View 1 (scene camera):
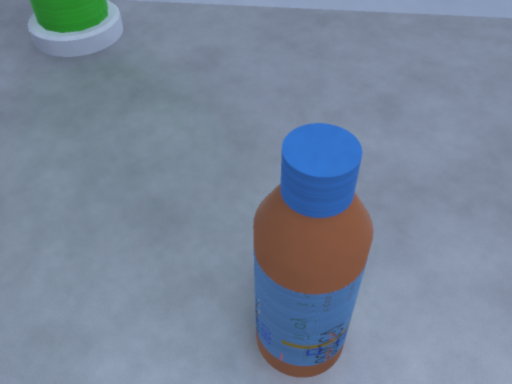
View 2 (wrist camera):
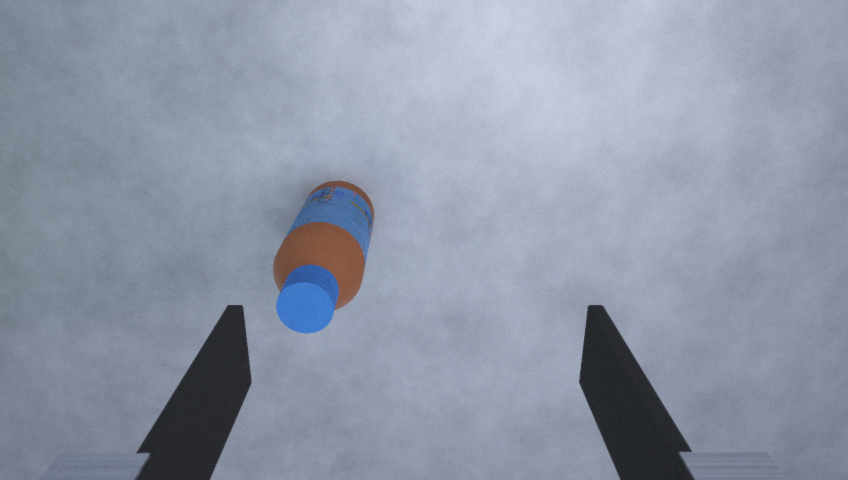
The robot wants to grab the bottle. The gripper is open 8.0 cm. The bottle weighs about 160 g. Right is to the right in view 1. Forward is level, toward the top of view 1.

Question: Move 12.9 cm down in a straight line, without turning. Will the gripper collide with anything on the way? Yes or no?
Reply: No
